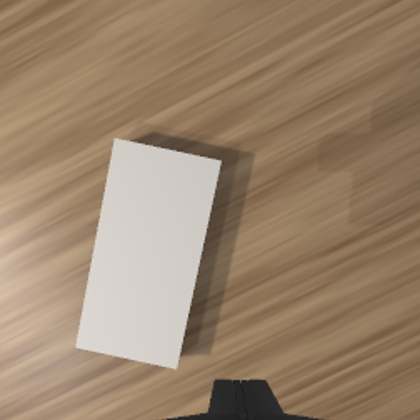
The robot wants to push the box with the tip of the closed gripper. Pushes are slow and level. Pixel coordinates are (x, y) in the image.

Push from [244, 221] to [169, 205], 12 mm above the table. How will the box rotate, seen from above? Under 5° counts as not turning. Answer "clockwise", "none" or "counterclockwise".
counterclockwise

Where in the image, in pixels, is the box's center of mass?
[149, 254]

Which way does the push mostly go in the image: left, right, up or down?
left
